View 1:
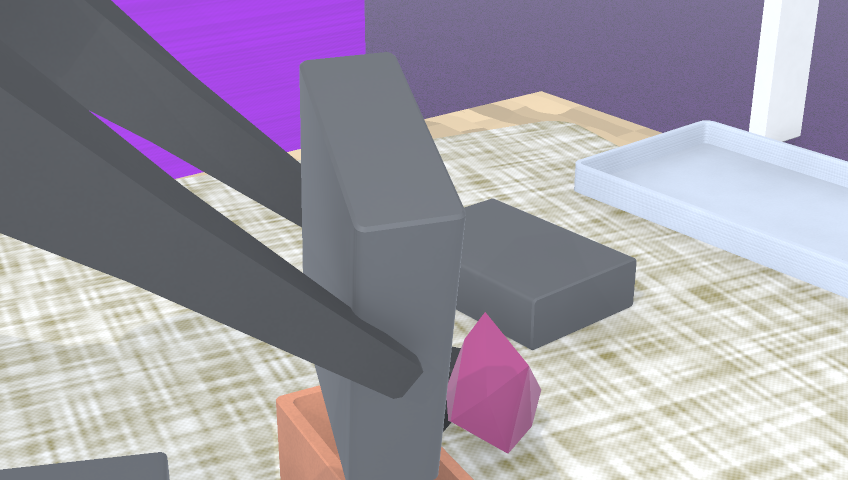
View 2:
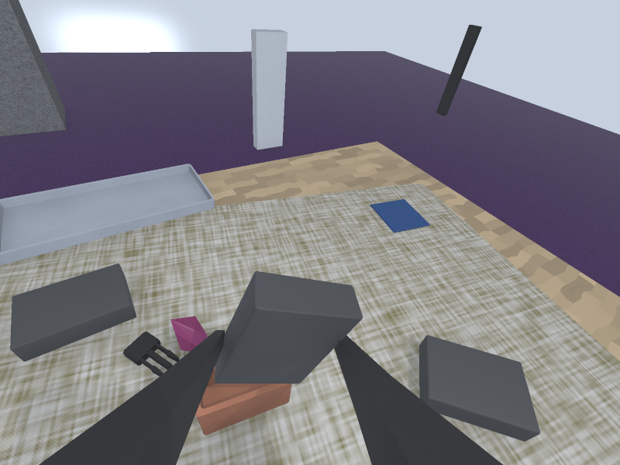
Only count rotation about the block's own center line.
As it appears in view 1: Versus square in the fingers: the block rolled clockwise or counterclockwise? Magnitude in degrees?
counterclockwise, 7.2°
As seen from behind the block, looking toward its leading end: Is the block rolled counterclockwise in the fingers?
yes
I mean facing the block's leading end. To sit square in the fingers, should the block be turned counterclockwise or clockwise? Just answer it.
counterclockwise
